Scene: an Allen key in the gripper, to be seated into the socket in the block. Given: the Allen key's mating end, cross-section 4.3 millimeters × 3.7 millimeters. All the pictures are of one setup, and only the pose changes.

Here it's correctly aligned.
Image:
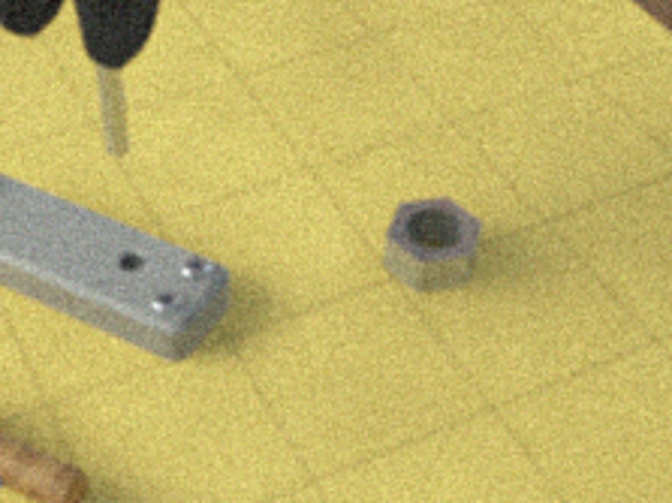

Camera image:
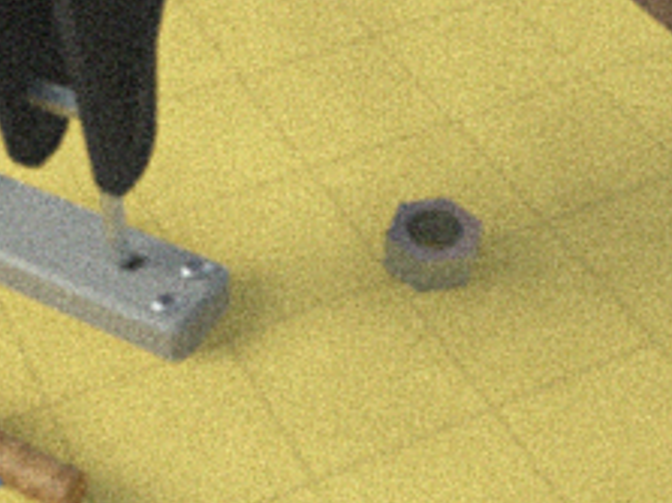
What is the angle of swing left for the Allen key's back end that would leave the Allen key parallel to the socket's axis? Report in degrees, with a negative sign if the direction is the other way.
-0.8

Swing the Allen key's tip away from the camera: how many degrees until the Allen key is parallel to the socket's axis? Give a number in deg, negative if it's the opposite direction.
-2.9
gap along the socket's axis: 1.0 mm

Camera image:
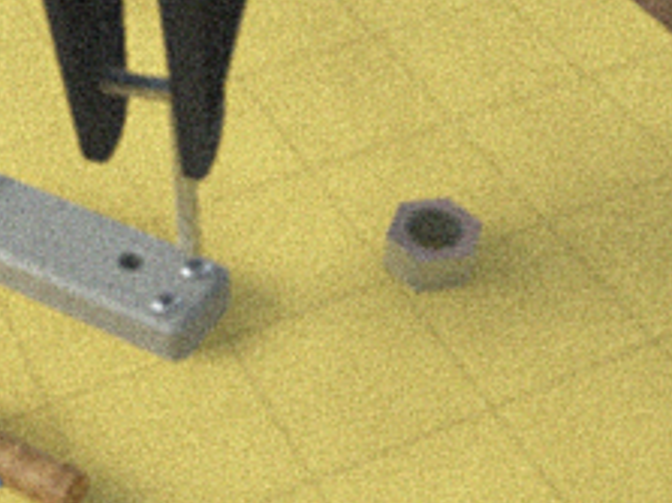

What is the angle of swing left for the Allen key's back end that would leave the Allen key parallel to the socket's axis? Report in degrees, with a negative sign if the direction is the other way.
0.0

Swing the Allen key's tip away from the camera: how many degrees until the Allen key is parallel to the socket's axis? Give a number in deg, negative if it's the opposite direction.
0.0
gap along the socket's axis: 6.5 mm

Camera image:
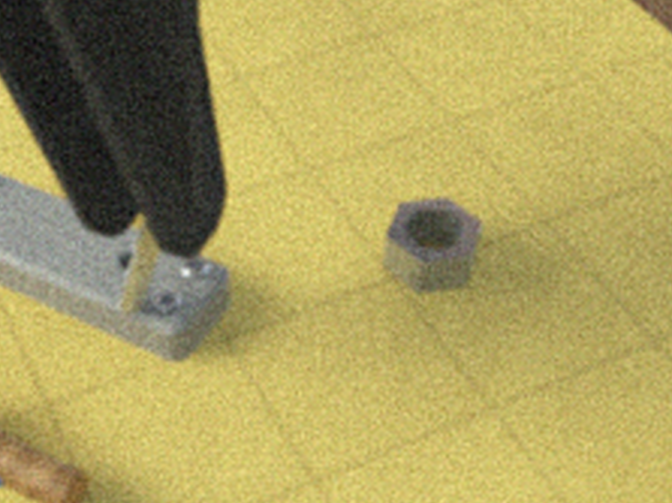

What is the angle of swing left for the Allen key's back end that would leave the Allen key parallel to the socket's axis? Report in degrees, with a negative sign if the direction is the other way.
16.0

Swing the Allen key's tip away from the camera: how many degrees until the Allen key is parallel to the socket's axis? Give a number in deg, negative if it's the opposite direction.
-5.0
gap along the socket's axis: 0.6 mm
